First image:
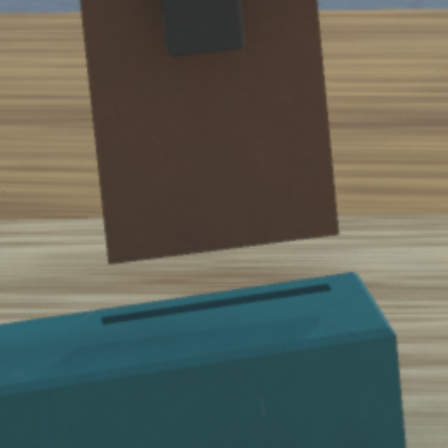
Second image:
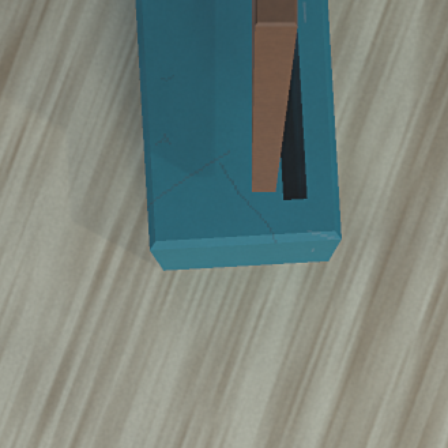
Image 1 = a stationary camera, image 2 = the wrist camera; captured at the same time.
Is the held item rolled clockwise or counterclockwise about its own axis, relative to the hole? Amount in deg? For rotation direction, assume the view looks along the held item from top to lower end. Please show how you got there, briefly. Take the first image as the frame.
Across its lower end, its midline runs from (107, 262) to (338, 232)
Matched to the hole, that would run from (108, 264) to (337, 230)
So it's rolled about 3° clockwise
Answer: Clockwise, 3°
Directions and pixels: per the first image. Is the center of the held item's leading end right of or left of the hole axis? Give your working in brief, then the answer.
Lower end at (223, 247), hole at (216, 303)
Gap along the axis ≈ 11.1 mm
Pushed straight in, it lands at (229, 310)
Its miss has a component of 12.6 px right
Scale that way ≈ 5.92 px/mm
Offset = 12.6 / 5.92 = 2.1 mm
Answer: Right
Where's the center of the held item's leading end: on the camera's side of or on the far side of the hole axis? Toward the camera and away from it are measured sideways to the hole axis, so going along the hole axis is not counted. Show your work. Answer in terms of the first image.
The first image: lower end at (223, 247), hole at (216, 303)
The second image: lower end at (263, 56), hole at (288, 74)
Let g be the gap along the axis, d the offset away from the first image's camera, and s the offset to the right in the first image
s ≈ 2.1 mm
In the first image it looks 9.1 mm out along the axis: 0.94 g + 0.34 d = 9.1
In the second image it looks -3.8 mm across the axis (right is positive): 1.0 d + 0.07 s = -3.8
Solving: g = 11.1 mm, d = -3.9 mm
Answer: Camera's side
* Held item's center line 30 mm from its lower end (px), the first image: (206, 73)
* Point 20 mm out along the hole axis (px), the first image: (205, 190)
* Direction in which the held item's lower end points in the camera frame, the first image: [0.09, 0.99, 0.14]
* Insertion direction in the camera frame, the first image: [0.09, 0.99, 0.14]
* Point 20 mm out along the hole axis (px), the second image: (295, 13)
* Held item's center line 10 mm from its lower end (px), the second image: (265, 23)
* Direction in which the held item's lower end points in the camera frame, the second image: [0.00, 0.00, 1.00]
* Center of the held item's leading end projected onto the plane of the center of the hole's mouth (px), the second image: (262, 86)
